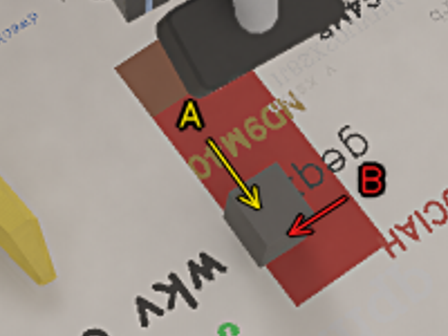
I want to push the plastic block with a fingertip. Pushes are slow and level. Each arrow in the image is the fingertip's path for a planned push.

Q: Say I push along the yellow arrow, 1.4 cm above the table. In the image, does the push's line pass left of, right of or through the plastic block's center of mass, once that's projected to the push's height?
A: Through it

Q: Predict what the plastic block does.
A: It slides along with almost no turn.
